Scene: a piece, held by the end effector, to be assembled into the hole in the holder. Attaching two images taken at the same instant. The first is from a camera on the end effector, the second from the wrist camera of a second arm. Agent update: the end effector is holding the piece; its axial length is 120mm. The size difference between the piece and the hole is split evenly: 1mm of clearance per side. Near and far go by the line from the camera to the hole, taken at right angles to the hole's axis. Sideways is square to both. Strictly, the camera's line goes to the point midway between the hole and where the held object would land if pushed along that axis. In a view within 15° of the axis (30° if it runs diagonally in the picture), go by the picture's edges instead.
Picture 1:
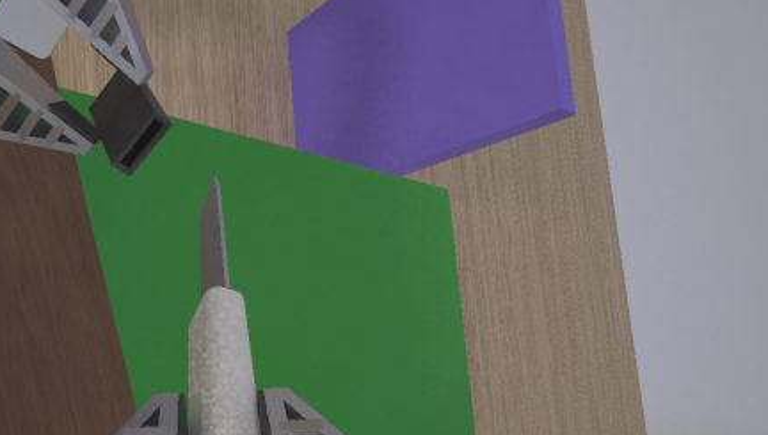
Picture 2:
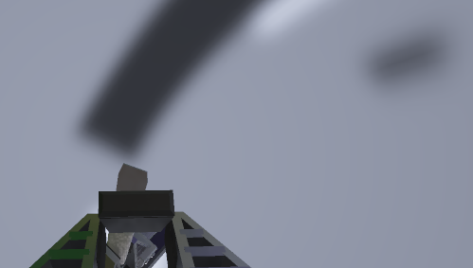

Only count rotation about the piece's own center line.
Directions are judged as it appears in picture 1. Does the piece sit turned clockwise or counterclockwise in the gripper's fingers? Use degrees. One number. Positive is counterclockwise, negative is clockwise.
-23.0
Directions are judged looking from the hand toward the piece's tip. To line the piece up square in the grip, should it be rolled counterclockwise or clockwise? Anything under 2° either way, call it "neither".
Counterclockwise
